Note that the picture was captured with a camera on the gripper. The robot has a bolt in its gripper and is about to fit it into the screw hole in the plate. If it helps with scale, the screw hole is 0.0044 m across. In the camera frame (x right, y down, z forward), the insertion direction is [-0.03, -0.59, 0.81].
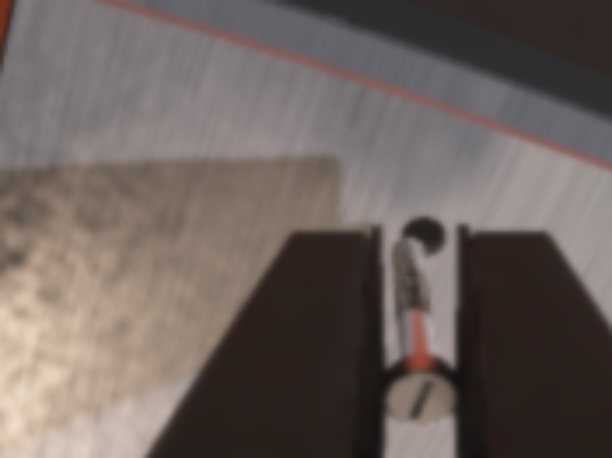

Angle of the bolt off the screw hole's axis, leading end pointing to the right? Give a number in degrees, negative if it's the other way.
-2
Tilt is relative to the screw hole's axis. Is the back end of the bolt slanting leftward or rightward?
It slants rightward.
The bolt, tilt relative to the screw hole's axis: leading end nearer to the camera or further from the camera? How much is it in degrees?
nearer, 2°
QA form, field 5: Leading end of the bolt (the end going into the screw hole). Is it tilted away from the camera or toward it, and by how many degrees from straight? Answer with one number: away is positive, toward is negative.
-2°
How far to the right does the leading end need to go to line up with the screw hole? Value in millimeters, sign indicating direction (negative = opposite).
2
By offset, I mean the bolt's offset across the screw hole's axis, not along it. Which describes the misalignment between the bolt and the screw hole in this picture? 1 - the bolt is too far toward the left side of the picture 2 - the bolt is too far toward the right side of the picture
1
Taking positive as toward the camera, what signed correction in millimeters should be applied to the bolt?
-1 mm
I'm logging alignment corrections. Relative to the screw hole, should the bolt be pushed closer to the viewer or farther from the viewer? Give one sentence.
It should be pushed farther from the viewer.
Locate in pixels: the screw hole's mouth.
[423, 237]
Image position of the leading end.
[407, 251]
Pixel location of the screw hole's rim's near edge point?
[422, 216]
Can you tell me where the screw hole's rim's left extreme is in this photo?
[400, 238]
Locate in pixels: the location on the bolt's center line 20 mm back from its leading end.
[420, 395]
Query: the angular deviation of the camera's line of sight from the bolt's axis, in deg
33°
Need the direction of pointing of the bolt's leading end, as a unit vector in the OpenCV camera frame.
[-0.07, -0.62, 0.78]
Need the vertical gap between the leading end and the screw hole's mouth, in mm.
5 mm
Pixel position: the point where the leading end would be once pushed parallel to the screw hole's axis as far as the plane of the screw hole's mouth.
[406, 225]
